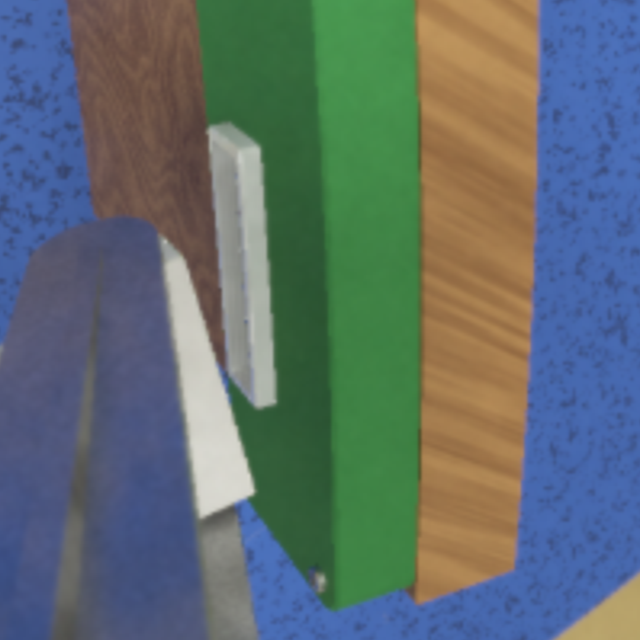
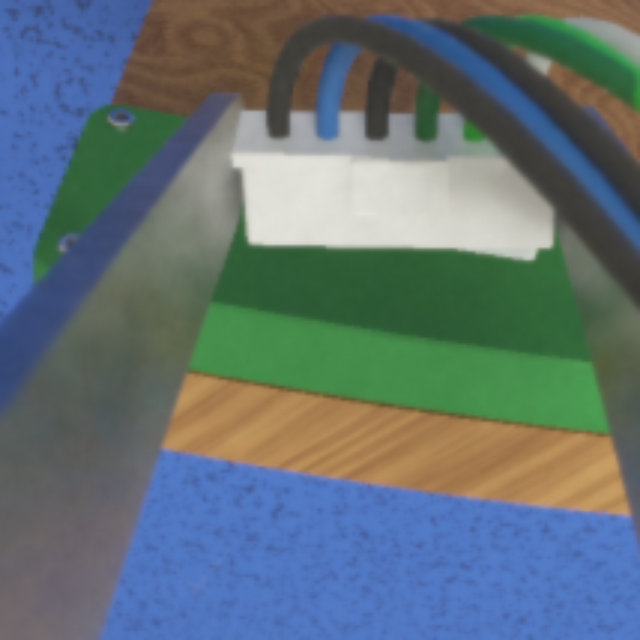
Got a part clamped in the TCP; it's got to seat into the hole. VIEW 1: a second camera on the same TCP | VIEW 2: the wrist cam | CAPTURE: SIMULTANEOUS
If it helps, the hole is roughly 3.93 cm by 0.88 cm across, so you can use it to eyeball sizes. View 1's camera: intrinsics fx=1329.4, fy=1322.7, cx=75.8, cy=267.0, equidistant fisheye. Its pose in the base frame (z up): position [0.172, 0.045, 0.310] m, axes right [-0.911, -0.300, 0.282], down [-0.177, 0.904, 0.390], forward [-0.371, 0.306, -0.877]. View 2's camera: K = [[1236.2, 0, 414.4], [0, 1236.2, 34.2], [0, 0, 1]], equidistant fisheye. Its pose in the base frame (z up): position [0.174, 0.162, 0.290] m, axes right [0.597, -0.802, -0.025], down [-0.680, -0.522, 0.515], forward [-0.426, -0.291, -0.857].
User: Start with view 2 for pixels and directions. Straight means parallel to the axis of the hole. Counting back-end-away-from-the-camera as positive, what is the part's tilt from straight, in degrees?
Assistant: -2.0 degrees

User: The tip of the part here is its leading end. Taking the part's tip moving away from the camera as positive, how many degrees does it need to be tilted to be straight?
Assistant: -2.0°

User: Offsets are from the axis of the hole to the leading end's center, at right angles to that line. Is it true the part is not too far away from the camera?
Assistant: Yes

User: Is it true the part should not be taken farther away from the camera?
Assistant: No

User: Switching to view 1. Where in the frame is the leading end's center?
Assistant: [210, 368]

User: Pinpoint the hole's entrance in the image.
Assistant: [232, 271]

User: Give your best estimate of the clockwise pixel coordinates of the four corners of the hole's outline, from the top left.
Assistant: [211, 139], [235, 158], [251, 396], [230, 370]

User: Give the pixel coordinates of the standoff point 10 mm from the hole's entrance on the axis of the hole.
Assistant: [169, 286]

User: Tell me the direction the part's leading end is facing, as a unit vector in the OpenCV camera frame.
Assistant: [0.91, -0.39, 0.13]

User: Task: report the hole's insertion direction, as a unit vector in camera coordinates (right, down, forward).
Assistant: [0.95, -0.23, 0.20]

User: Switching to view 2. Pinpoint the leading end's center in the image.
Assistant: [400, 227]

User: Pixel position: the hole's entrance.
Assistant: [400, 196]

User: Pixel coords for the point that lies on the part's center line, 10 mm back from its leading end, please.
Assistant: [400, 166]

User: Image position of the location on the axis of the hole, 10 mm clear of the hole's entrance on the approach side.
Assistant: [413, 143]

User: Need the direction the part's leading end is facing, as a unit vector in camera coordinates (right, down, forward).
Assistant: [-0.01, 0.85, 0.53]

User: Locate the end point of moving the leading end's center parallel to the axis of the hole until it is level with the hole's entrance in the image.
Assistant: [383, 295]

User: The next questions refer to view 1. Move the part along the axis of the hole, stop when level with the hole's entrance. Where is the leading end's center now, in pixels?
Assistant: [295, 345]
